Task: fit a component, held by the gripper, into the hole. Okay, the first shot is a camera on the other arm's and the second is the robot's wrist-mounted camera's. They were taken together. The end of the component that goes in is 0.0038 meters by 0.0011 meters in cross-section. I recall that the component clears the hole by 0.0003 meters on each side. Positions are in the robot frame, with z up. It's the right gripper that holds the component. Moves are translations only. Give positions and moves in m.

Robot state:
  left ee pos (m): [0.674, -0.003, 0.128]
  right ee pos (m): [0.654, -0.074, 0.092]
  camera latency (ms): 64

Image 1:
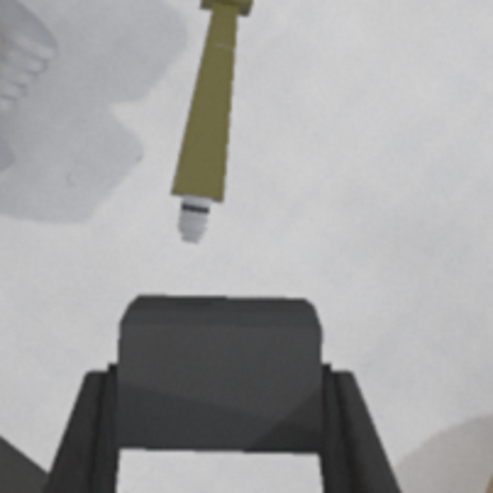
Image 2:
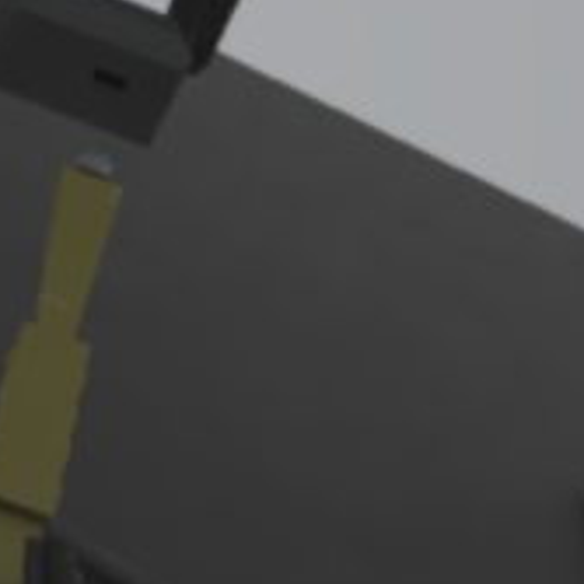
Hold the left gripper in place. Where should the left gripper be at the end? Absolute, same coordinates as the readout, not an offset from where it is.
[0.674, -0.003, 0.128]
